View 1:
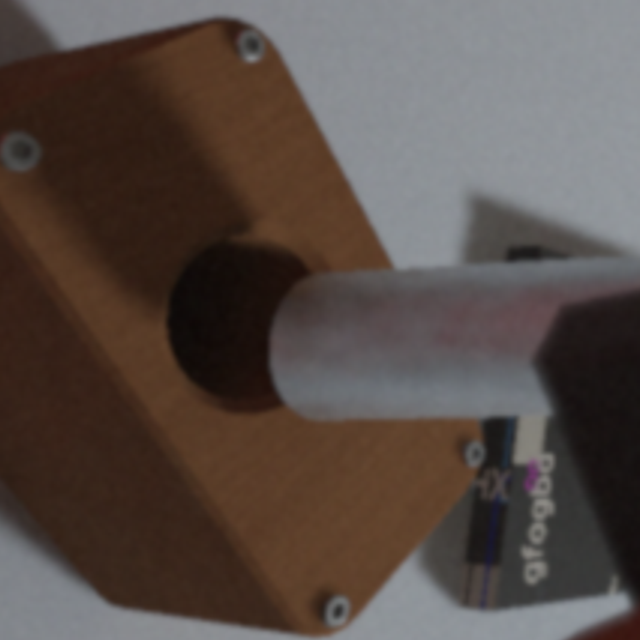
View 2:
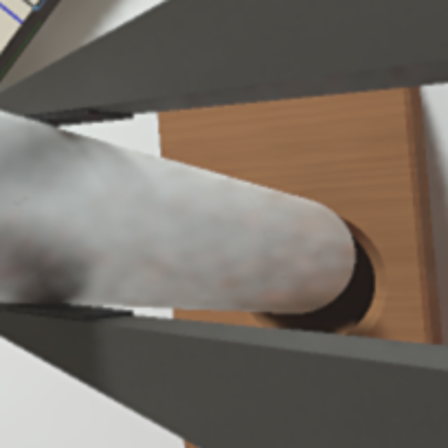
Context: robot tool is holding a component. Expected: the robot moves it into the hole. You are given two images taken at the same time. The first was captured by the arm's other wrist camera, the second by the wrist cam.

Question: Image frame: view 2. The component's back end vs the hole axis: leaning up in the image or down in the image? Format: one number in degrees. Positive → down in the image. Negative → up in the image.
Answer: -5
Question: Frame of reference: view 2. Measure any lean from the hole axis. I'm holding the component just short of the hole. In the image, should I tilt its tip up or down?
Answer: Up
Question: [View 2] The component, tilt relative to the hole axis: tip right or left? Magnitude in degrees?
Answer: Right, 11 degrees
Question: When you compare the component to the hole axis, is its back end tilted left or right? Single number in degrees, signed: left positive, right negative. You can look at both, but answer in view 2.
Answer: 11
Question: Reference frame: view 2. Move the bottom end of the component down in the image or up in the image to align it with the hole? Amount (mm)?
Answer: Down, 5 mm
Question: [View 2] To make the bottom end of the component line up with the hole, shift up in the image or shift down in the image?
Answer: Down
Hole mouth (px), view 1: (258, 316)
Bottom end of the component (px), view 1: (325, 345)
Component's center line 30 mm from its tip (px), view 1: (514, 338)
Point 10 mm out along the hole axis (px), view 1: (306, 315)
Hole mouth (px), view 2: (303, 281)
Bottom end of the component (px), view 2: (292, 255)
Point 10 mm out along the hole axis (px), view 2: (294, 285)
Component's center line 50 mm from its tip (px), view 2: (166, 235)
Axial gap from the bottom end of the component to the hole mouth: 10 mm
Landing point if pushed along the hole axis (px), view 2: (300, 253)
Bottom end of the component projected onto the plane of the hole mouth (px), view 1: (277, 346)
